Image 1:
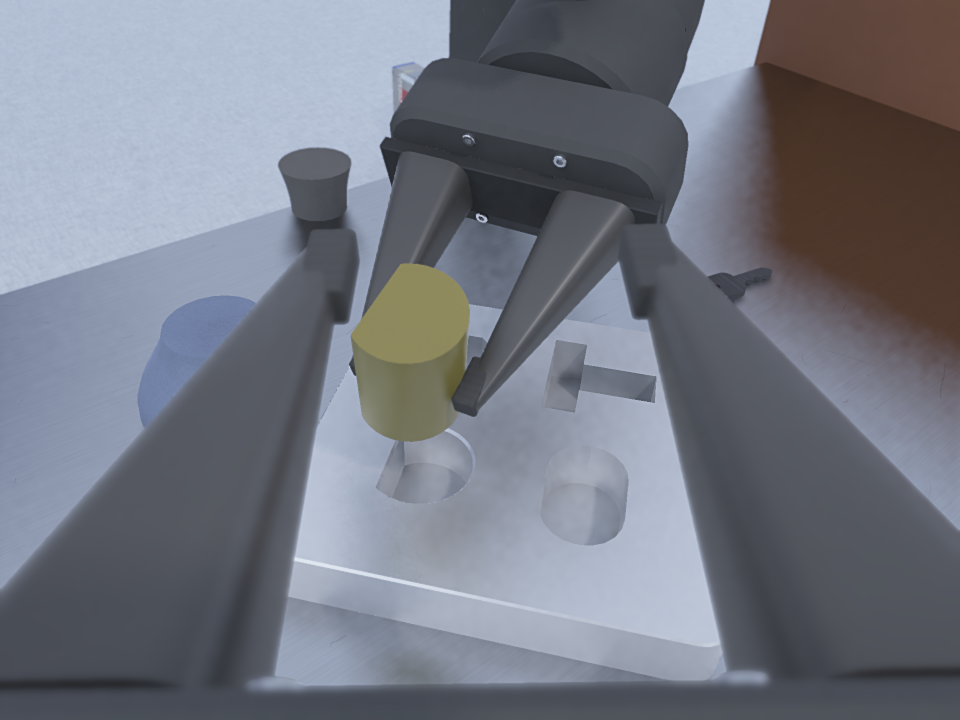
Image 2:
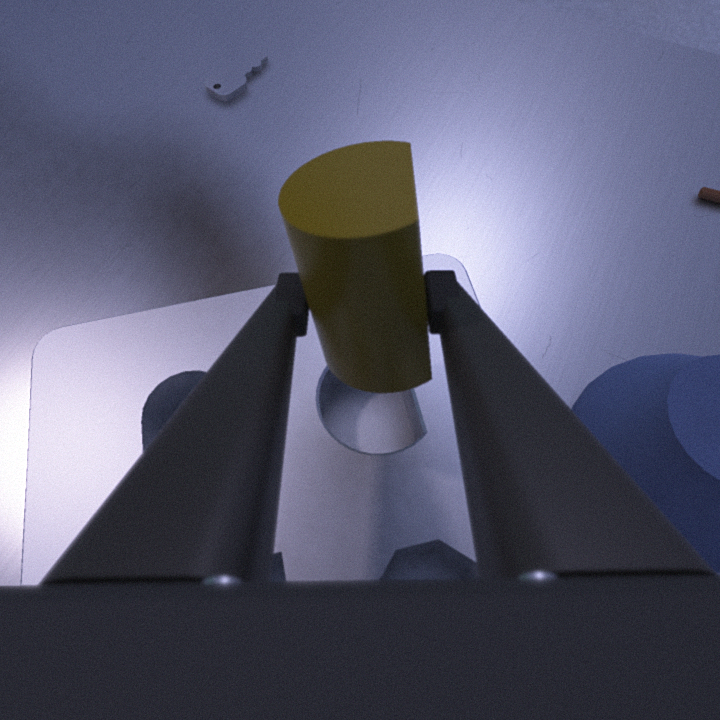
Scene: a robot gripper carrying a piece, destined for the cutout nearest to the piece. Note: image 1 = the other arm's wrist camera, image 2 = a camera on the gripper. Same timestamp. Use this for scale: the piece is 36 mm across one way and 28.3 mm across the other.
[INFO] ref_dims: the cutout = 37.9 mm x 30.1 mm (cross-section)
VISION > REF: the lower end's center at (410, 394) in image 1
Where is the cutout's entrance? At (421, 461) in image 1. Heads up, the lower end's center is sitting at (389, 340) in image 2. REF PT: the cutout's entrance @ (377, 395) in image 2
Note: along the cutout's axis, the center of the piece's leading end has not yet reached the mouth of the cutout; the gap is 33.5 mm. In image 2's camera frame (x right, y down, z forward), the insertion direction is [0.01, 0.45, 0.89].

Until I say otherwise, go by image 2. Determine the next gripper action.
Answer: Swing the piece's back end 9° right and 14° towards the camera, pivoting on its lower end. Turn it 12° counterclockwise, as seen from its back end. Move the piece 2.5 mm left and 2.1 mm towards the camera. Then guide it straight in.
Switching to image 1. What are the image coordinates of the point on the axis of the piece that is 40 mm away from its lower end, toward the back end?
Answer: (408, 324)
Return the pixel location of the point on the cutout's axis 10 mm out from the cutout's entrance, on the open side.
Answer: (420, 442)
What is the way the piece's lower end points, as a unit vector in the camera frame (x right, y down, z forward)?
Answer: [-0.05, 0.55, 0.83]
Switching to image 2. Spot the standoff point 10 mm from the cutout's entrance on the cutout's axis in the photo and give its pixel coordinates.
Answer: (377, 382)
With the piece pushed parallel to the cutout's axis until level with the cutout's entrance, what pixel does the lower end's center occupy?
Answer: (385, 390)
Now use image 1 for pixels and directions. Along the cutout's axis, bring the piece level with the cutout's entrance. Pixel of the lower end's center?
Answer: (412, 462)
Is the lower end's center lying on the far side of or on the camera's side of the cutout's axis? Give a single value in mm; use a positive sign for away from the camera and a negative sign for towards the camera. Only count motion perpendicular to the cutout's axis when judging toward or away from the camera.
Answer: -0.3
